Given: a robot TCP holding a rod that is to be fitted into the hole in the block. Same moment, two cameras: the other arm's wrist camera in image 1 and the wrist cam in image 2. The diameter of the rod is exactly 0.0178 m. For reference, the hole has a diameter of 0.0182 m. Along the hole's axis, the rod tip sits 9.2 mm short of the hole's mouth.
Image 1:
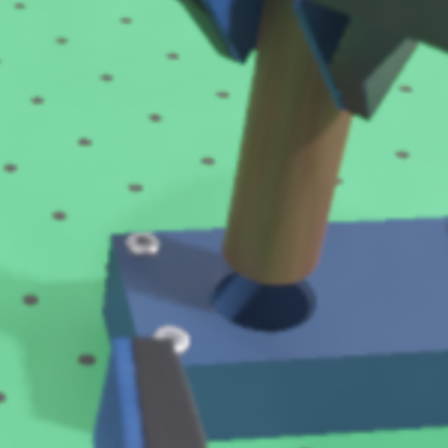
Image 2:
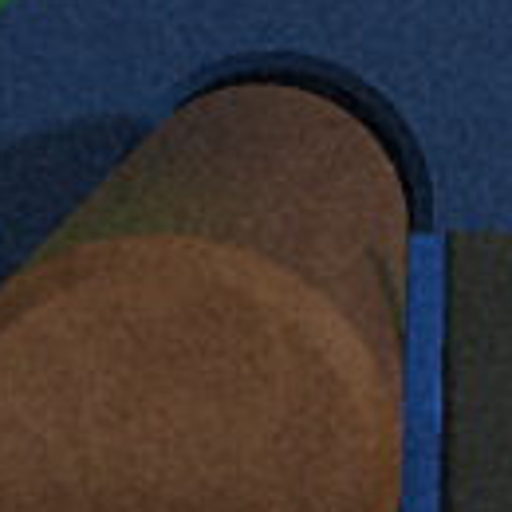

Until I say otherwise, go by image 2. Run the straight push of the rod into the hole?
Yes. It's lined up and straight, so guide it straight in.
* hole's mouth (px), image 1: (261, 295)
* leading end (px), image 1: (269, 257)
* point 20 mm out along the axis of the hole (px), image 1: (279, 211)
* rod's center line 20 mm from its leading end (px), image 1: (287, 168)
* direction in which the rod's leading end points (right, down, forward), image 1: [0.00, 0.70, 0.71]
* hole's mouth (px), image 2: (273, 210)
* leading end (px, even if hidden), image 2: (263, 227)
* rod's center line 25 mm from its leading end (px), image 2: (236, 290)
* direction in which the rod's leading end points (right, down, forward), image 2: [-0.05, -0.18, 0.98]
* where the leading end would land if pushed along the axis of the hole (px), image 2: (270, 210)
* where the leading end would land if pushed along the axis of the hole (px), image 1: (260, 295)
